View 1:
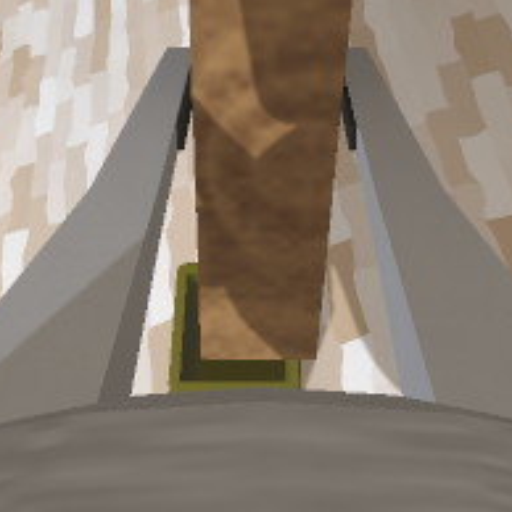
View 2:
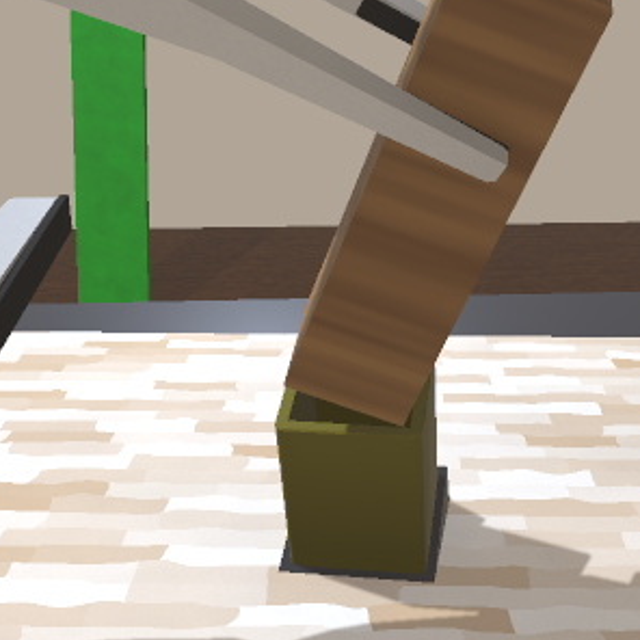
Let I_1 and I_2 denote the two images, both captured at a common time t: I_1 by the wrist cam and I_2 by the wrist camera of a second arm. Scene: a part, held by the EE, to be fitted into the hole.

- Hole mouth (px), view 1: (235, 324)
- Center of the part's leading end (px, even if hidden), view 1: (259, 312)
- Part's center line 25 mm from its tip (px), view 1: (261, 236)
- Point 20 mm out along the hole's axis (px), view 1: (232, 299)
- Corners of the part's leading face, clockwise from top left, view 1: (211, 271), (307, 272), (312, 359), (204, 358)
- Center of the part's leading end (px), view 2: (351, 365)
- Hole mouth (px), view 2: (357, 382)
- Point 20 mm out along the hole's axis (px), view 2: (352, 308)
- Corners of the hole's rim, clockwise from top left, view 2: (309, 341), (422, 346), (410, 427), (287, 420)
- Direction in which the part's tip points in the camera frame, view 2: [-0.33, 0.77, 0.55]
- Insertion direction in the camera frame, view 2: [0.03, 0.85, 0.53]
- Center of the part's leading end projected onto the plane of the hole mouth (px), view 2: (354, 400)
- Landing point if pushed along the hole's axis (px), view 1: (259, 324)
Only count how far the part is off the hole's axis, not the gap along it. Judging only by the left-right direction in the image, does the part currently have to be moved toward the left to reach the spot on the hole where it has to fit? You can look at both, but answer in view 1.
Yes
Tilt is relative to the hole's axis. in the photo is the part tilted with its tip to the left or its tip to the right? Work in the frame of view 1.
left
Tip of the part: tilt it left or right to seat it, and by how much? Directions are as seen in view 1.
Right by 3°
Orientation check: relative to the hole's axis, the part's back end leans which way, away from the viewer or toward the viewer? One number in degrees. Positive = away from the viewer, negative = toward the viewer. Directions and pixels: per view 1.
21
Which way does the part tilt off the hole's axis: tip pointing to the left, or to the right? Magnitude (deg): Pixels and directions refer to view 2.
21 degrees left
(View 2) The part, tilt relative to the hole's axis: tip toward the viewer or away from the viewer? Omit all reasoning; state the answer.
Away
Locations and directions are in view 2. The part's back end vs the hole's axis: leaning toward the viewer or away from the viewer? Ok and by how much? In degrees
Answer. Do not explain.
6 degrees toward
